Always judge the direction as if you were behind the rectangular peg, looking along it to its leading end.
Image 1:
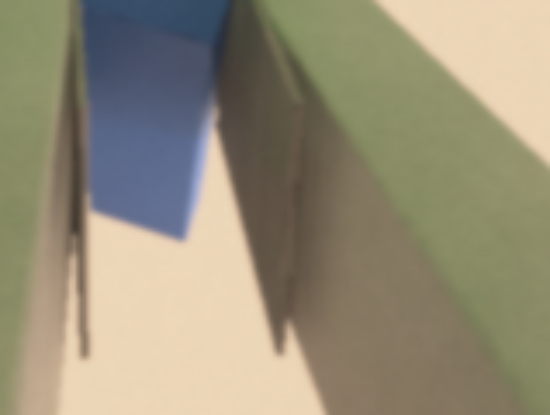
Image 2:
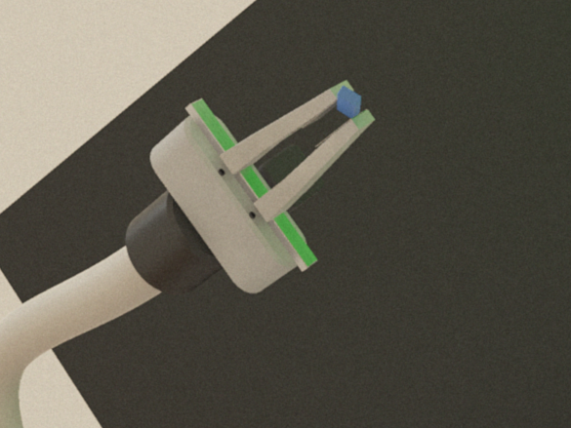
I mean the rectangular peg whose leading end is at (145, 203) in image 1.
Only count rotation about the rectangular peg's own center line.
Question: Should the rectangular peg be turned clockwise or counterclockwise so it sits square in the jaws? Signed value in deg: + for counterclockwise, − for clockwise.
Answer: 21
